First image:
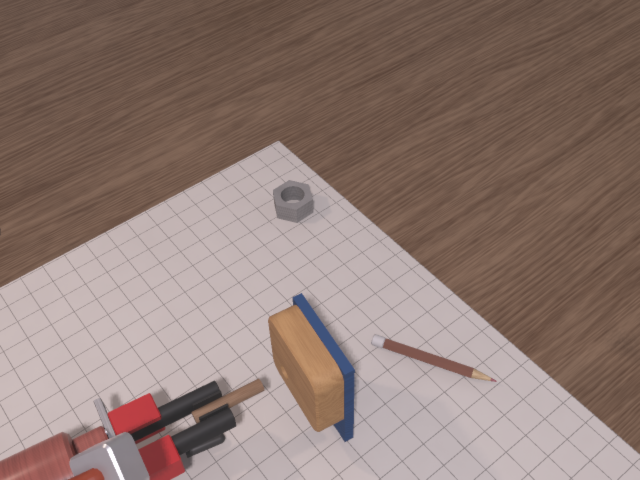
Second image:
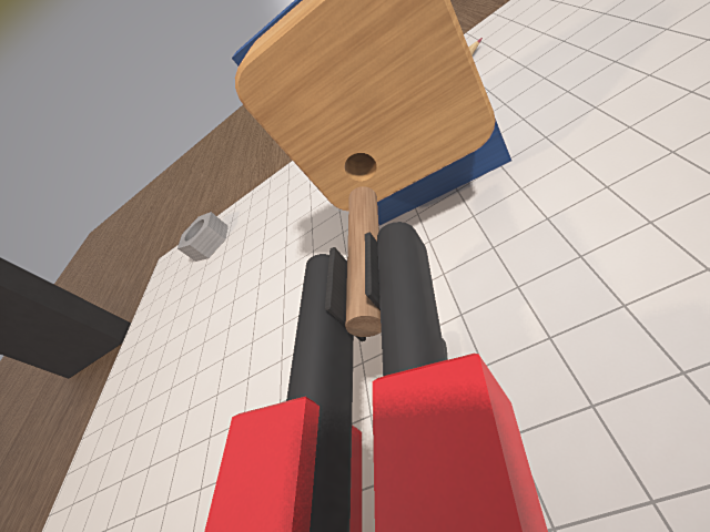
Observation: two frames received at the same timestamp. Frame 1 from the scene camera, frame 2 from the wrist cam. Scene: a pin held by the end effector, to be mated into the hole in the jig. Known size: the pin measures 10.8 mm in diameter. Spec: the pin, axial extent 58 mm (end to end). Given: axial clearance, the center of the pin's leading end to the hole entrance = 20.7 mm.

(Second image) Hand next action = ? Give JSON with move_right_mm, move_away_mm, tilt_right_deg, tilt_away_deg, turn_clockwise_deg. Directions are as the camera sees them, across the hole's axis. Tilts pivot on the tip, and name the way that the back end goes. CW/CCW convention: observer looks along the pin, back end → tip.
{"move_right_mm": -0.9, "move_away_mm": -0.7, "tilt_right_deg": 0, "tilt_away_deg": 0, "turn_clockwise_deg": 0}
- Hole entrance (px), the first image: [284, 372]
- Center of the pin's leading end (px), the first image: [261, 384]
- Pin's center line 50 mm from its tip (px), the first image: [203, 413]
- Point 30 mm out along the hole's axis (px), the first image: [250, 388]
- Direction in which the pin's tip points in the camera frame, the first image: [0.87, -0.39, 0.30]
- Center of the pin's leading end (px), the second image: [363, 198]
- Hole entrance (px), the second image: [360, 167]
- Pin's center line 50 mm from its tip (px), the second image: [364, 303]
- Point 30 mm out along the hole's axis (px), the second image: [360, 212]
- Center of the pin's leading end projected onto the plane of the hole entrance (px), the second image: [362, 168]
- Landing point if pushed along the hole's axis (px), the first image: [284, 373]
